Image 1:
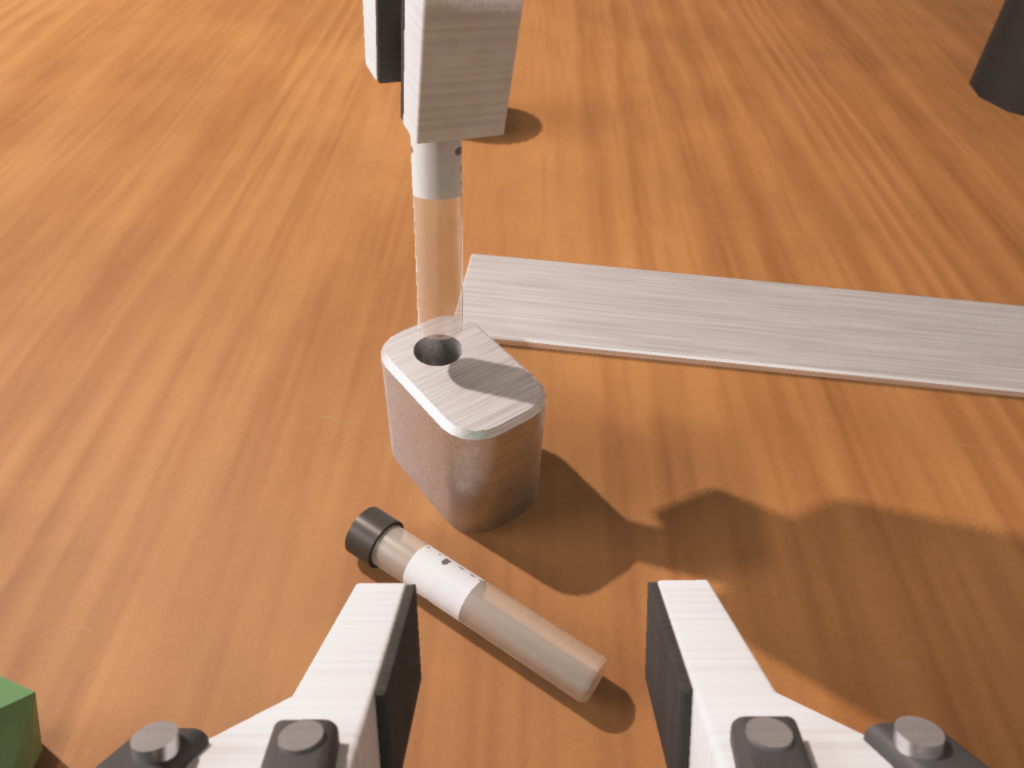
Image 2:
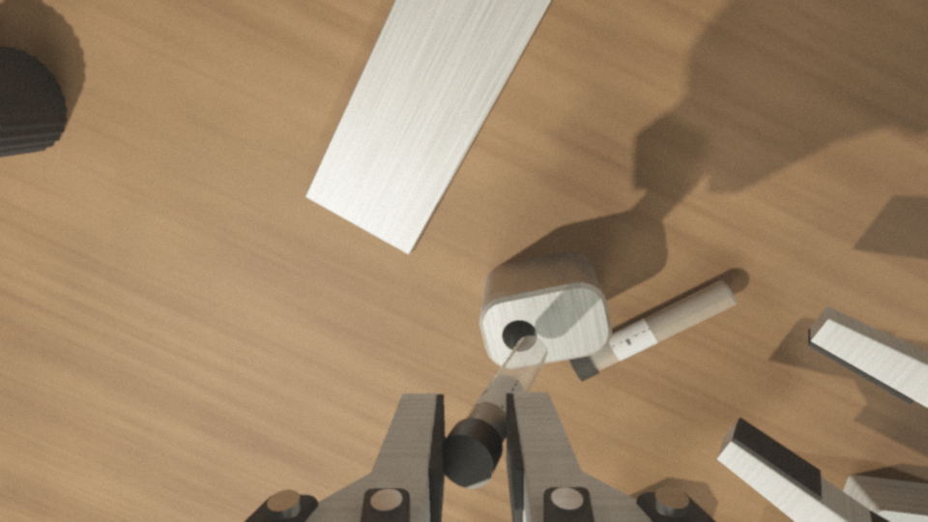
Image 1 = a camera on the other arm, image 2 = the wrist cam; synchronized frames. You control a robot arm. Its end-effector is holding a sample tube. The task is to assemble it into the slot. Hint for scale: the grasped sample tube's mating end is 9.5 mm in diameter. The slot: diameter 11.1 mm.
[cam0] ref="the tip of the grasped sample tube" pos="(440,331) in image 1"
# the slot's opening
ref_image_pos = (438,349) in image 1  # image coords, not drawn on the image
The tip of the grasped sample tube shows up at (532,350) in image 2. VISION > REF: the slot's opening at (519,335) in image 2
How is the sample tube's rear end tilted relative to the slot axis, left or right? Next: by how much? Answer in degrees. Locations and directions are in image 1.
1° right
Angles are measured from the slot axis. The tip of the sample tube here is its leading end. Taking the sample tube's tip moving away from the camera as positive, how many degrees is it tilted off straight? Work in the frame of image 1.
-15°
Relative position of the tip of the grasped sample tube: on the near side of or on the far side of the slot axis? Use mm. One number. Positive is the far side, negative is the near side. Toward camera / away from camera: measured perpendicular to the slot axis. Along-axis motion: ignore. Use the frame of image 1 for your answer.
-3.7
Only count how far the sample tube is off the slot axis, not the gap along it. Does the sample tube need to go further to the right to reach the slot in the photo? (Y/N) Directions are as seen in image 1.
N
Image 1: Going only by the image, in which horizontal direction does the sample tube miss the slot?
Rightward
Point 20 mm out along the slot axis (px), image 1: (434,276)
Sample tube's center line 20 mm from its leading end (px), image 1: (438,240)
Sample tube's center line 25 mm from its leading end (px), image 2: (510,385)
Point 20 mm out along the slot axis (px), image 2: (519,368)
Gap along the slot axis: 8.3 mm
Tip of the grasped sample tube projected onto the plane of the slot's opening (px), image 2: (531,337)
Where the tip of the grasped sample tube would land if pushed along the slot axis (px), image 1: (442,360)
